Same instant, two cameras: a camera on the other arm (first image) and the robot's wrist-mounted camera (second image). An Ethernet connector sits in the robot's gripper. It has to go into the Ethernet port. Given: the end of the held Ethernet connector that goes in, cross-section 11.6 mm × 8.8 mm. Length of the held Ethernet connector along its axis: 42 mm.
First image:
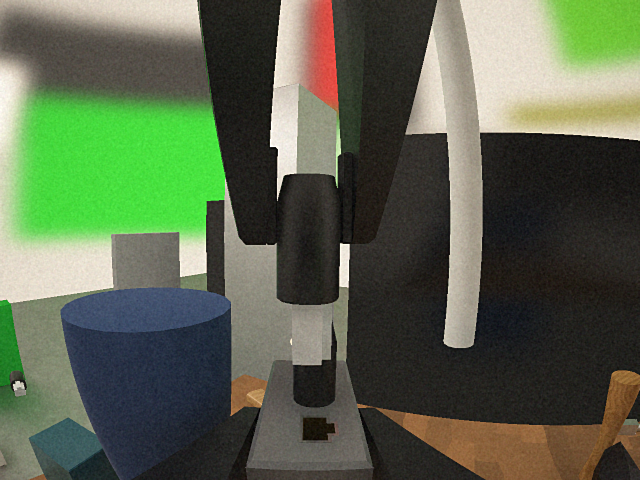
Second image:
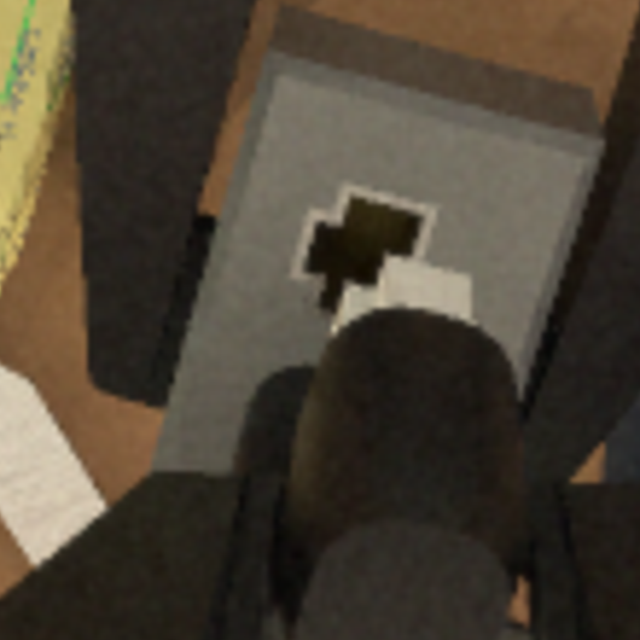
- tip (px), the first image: (307, 355)
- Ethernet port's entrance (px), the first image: (315, 428)
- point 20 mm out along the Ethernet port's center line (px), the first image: (315, 368)
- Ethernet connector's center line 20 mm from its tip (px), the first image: (308, 275)
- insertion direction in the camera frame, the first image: [-0.01, 1.00, 0.05]
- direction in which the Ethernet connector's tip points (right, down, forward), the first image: [-0.01, 1.00, 0.05]
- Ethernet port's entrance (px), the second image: (369, 262)
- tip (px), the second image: (407, 328)
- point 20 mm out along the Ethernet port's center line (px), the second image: (362, 354)
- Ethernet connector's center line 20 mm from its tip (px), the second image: (404, 447)
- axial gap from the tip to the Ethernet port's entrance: 26.5 mm
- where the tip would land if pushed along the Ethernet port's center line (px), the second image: (410, 208)
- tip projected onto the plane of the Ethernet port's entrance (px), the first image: (307, 441)
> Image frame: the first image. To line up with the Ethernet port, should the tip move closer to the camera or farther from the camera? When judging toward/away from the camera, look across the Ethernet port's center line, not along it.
farther
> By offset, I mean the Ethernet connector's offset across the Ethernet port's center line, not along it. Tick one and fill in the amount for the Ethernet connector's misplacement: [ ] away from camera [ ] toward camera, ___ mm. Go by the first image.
Toward camera, 6.3 mm
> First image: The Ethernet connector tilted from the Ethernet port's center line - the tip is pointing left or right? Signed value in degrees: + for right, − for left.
0.0
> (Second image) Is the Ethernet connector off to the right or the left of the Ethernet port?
It's off to the right.
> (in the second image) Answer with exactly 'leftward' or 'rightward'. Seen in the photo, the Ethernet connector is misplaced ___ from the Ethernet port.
rightward
